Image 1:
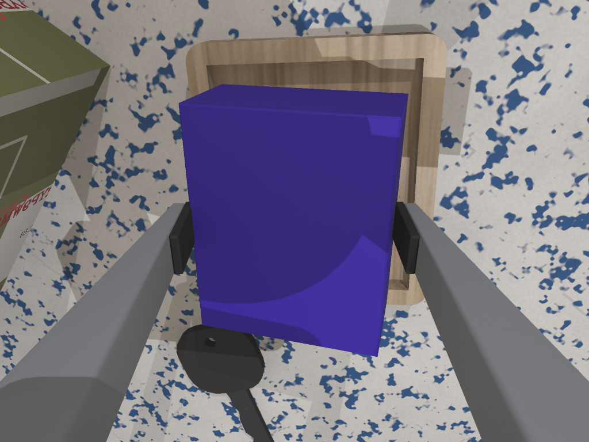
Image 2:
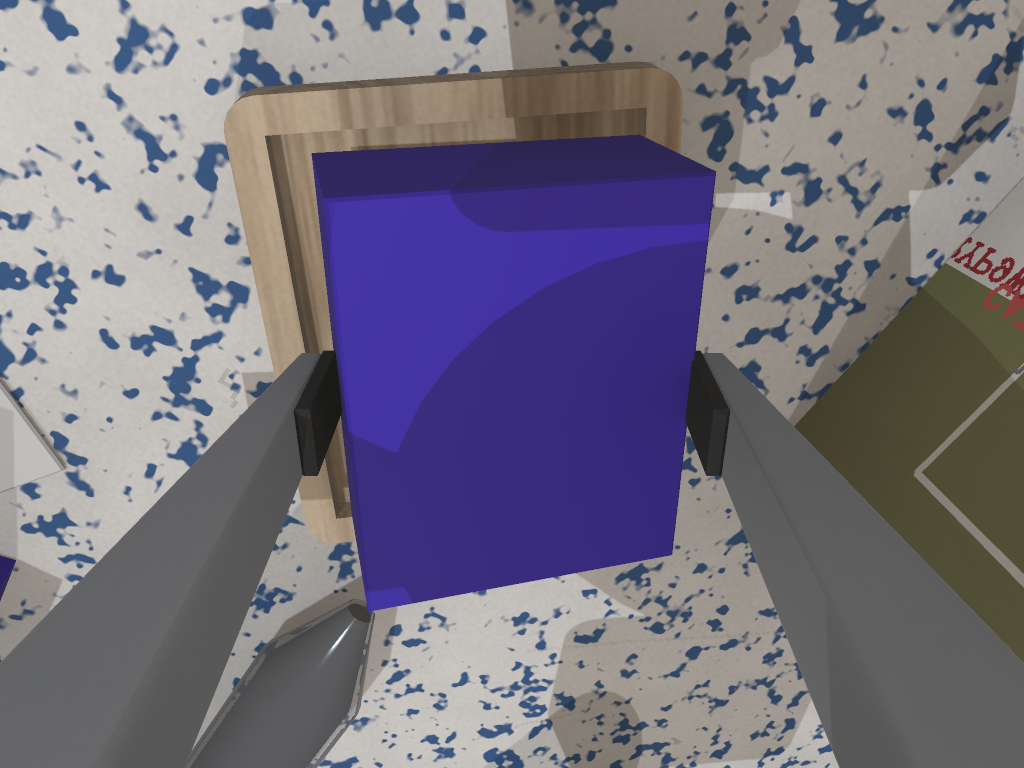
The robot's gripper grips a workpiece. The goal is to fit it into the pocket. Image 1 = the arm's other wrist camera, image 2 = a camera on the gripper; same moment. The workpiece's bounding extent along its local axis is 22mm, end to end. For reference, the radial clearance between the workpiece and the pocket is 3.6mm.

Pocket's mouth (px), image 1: (315, 186)
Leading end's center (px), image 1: (309, 198)
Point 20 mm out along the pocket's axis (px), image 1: (307, 219)
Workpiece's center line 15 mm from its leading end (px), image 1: (293, 224)
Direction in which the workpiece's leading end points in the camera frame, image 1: [0.26, -0.42, 0.87]
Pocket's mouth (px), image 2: (475, 333)
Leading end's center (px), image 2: (485, 336)
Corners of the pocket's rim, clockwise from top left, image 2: (264, 135), (646, 107), (635, 484), (336, 518)
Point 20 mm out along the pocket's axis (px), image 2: (489, 398)
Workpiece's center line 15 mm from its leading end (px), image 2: (513, 382)
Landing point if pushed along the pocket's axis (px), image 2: (482, 323)
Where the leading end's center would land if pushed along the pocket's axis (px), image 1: (311, 192)

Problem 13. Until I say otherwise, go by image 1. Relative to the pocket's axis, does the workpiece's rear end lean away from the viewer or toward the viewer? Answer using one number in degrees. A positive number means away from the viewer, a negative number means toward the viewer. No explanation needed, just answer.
2

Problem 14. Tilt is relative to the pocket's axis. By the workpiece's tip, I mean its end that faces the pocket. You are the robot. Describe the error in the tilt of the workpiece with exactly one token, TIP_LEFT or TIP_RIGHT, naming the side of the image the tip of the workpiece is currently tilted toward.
TIP_RIGHT

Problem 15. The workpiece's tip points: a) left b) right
b

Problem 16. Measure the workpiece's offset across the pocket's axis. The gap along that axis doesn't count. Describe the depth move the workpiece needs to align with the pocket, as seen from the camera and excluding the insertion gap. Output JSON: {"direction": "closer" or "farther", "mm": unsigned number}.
{"direction": "closer", "mm": 2}

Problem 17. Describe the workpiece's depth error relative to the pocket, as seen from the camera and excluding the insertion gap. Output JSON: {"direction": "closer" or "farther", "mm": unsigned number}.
{"direction": "farther", "mm": 2}

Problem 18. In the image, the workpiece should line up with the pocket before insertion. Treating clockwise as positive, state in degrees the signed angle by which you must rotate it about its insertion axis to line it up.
-3°

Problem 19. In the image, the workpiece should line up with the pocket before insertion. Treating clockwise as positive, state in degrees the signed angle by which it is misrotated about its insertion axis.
+3°

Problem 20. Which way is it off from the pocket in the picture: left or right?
Left

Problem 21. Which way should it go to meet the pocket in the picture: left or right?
Right
